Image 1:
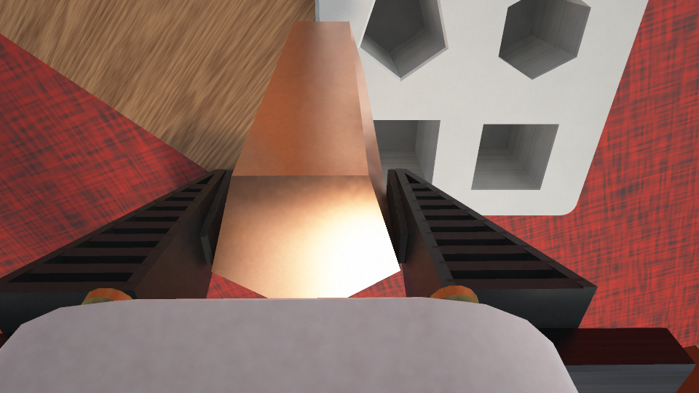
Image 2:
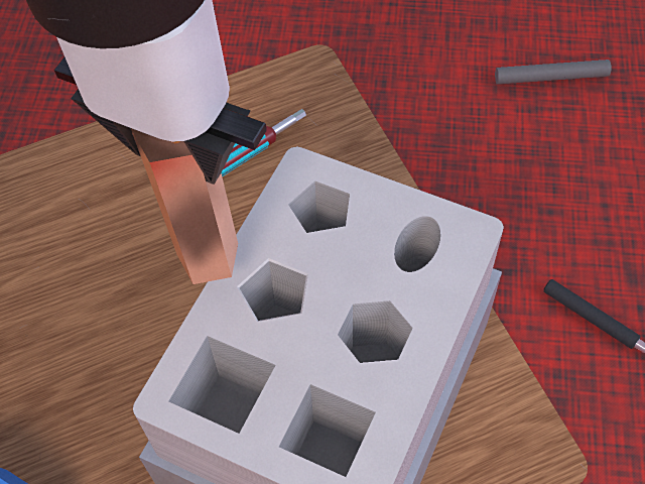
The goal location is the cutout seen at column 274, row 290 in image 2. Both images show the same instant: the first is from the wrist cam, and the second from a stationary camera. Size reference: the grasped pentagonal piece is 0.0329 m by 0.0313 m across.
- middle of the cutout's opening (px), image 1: [404, 32]
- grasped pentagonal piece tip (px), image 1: [322, 59]
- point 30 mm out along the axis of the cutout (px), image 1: [415, 48]
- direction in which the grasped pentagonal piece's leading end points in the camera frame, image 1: [-0.01, -0.56, 0.83]
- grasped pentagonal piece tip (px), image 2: [209, 257]
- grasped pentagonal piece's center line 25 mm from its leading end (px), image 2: [201, 234]
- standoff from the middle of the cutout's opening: 20.7 mm
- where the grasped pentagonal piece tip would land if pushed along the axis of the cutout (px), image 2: [213, 277]
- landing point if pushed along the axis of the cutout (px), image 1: [324, 48]
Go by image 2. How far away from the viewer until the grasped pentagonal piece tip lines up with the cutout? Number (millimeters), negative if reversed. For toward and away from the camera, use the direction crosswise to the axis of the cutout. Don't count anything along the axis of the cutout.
-15.7
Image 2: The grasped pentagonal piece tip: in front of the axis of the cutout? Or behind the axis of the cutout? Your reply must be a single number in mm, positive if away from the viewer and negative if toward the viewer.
15.7
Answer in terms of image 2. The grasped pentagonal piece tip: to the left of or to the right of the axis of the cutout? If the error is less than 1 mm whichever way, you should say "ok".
left
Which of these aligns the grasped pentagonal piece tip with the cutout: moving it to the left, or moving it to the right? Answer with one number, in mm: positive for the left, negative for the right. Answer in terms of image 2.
-30.9
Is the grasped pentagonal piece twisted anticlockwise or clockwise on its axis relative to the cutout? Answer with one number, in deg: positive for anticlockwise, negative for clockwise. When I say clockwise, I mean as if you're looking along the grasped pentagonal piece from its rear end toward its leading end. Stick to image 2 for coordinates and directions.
0
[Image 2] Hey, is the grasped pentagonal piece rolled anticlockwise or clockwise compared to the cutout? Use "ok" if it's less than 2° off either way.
ok
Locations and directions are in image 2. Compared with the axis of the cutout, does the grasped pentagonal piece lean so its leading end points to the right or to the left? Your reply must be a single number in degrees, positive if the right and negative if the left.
1
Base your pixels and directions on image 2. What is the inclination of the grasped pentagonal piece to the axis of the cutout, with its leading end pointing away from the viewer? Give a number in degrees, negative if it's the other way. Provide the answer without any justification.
2
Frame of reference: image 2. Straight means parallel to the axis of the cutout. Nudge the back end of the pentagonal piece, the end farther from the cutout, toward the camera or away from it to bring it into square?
Away from it
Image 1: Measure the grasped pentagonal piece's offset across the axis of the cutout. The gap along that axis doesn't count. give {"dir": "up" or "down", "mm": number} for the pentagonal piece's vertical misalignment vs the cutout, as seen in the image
{"dir": "down", "mm": 6.2}
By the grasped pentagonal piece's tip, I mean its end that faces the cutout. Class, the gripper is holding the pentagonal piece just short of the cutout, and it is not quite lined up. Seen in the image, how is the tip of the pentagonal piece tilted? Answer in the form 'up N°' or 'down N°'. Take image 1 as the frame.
up 2°
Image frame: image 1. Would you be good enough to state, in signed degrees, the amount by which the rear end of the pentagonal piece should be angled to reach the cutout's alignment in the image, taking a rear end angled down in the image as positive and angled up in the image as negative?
-2°
